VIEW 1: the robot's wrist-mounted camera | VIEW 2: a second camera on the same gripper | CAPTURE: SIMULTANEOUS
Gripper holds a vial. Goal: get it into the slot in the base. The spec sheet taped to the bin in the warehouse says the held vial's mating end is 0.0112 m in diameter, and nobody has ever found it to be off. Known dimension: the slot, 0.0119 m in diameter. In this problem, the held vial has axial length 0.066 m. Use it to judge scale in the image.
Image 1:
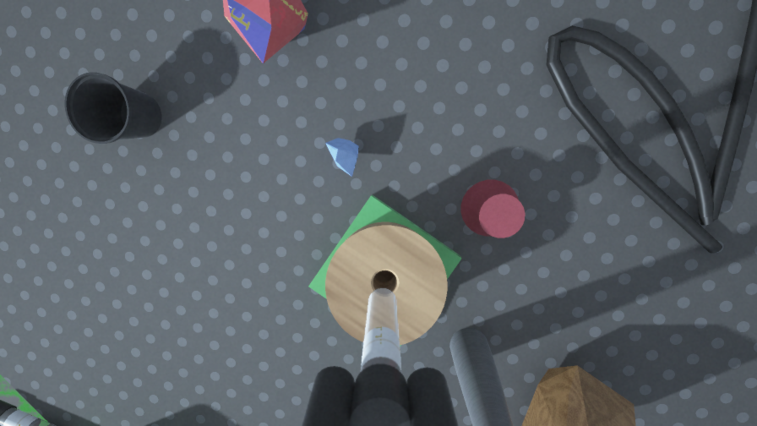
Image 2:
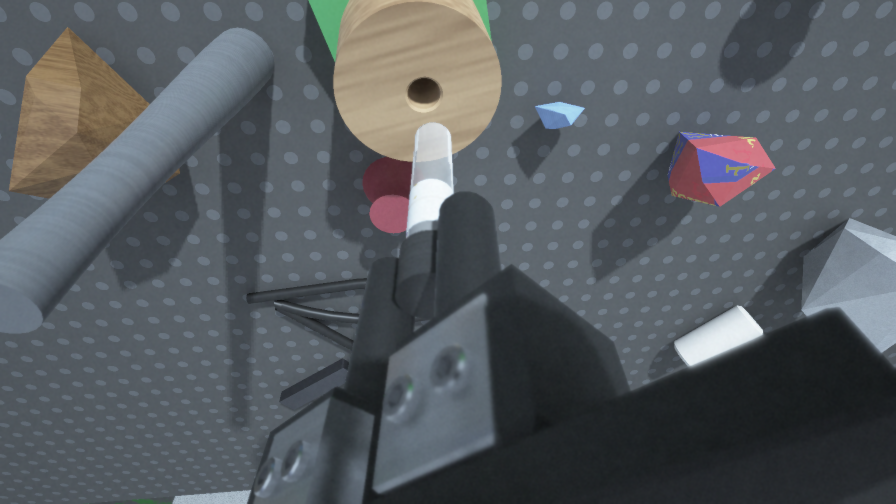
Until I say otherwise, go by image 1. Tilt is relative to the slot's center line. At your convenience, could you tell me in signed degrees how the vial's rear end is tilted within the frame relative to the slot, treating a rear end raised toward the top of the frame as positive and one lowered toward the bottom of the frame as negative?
-9°

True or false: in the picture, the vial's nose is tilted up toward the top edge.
True

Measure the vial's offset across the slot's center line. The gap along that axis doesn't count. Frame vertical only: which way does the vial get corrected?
Toward the top

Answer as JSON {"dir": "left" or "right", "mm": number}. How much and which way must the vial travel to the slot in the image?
{"dir": "right", "mm": 1.5}
